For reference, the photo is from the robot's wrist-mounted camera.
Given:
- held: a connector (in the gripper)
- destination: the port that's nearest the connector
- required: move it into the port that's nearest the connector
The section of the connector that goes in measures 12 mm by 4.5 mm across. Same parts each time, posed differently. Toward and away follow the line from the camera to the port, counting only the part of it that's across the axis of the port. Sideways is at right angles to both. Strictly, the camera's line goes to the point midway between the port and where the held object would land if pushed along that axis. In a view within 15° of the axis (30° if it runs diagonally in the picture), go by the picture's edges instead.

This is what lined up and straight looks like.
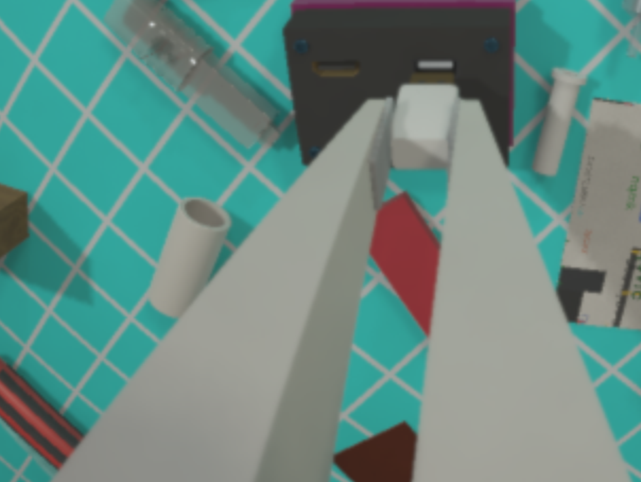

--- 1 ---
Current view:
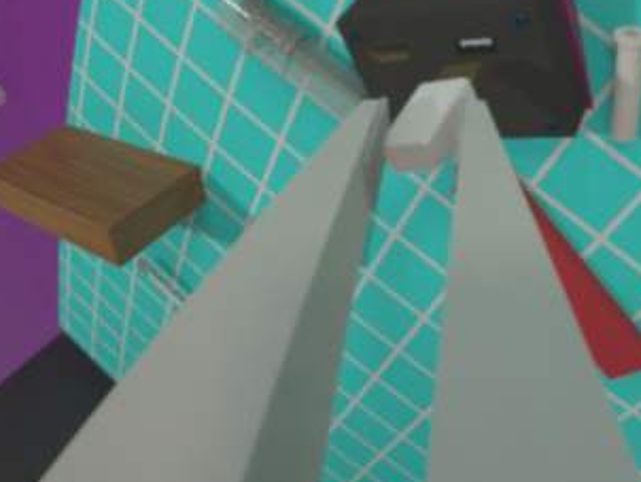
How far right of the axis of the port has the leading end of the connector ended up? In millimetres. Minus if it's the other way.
1
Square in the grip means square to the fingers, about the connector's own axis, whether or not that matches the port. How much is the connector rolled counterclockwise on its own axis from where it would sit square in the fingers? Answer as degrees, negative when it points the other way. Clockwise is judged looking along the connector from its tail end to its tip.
21
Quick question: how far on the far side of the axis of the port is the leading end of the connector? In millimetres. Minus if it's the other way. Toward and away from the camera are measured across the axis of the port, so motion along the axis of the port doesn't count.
1
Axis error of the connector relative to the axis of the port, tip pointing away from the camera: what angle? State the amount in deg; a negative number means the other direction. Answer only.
3

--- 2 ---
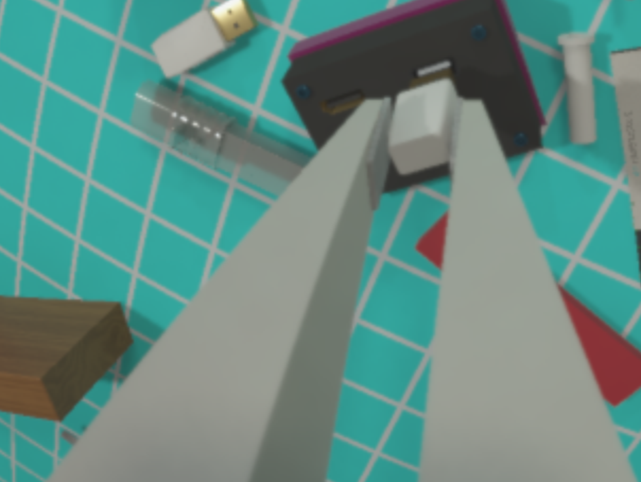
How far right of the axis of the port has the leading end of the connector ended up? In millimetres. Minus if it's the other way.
0
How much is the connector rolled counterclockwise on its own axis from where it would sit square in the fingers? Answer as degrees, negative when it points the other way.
20
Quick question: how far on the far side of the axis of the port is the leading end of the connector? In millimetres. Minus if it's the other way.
0
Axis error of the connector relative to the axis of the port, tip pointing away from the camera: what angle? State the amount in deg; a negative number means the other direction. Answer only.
0

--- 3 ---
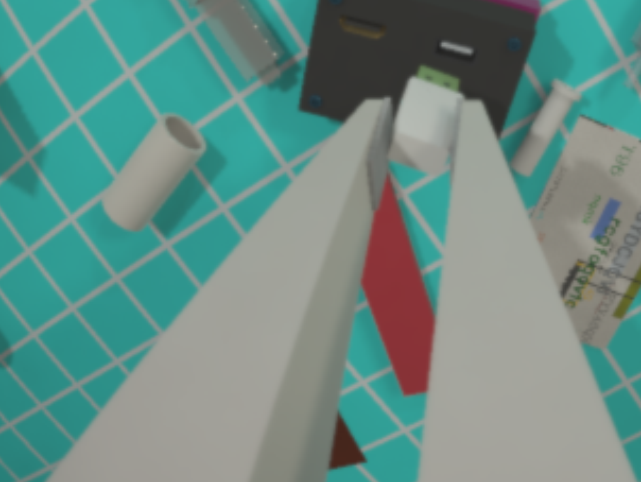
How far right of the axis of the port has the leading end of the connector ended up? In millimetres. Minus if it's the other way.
-4
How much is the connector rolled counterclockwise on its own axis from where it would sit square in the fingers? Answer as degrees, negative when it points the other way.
-21
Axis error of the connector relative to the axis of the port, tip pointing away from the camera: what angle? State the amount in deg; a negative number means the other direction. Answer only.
-2
